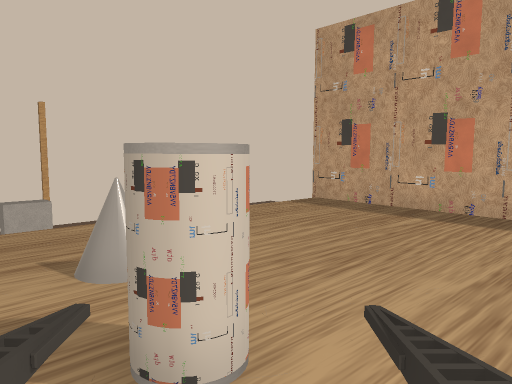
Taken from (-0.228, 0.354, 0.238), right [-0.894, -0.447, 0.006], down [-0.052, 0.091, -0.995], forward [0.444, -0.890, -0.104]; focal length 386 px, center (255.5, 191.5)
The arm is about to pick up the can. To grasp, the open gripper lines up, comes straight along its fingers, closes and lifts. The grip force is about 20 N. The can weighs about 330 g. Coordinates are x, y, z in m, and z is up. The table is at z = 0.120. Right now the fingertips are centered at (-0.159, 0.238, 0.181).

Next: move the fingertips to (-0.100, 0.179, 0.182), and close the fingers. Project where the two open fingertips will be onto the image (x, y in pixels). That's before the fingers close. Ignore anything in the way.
(104, 250) and (279, 251)

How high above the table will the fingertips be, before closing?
0.062 m

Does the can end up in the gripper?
Yes
